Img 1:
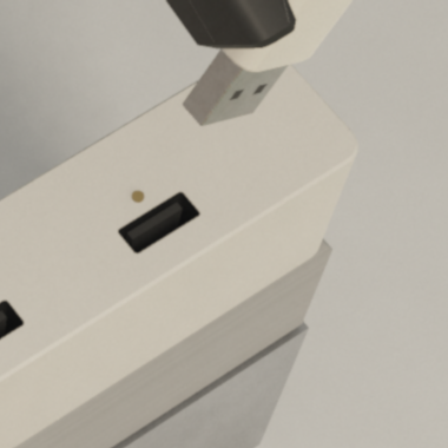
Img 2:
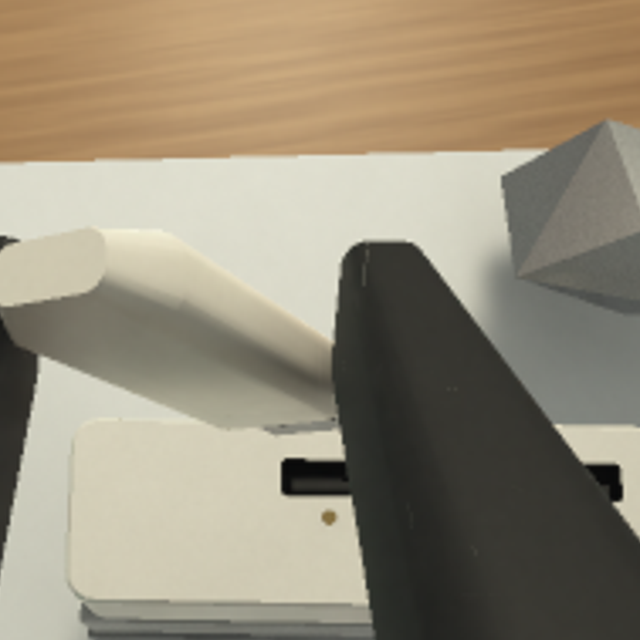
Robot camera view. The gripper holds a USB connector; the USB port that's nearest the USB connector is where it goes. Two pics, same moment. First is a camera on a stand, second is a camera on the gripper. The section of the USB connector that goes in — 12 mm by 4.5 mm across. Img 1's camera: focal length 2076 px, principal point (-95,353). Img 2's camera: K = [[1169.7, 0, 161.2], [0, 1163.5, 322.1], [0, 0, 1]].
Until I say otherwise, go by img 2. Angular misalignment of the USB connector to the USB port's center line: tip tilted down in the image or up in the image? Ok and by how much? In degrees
0°

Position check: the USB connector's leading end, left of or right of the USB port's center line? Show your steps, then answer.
Tip at (323,411), USB port at (328,477)
Gap along the axis ≈ 31.0 mm
Pushed straight in, it lands at (296,464)
Its miss has a component of 30.6 px left
Scale that way ≈ 7.37 px/mm
Offset = 30.6 / 7.37 = 4.2 mm
Answer: Left

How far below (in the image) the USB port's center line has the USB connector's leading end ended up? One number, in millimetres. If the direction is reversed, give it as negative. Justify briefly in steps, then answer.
Tip at (323,411), USB port at (328,477)
Gap along the axis ≈ 31.0 mm
Pushed straight in, it lands at (296,464)
Its miss has a component of 13.6 px up in the image
Scale that way ≈ 7.26 px/mm
Offset = 13.6 / 7.26 = 1.9 mm
Answer: -1.9

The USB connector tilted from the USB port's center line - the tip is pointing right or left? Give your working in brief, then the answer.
Tip at (323,411)
50 mm back along its center line: (66,278)
If it were straight, that would be at (406,247)
The difference has a component of 335.5 px left
At about 13.69 px/mm, that's 335.5 / 13.69 = 24.5 mm
Its top leans asin(24.5 / 50) = 29° that way, so its tip points right
Answer: Right
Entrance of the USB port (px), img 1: (159,222)
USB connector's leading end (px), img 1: (217,109)
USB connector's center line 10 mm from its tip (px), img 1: (254,57)
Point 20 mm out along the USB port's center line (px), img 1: (175,155)
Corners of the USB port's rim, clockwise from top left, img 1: (115,230), (181,190), (202,214), (136,255)
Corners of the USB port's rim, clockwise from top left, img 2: (281,458), (374,460), (375,497), (281,495)
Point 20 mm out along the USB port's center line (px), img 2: (348,448)
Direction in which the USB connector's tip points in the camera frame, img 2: [0.50, 0.27, 0.82]
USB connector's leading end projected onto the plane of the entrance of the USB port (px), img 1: (187,217)
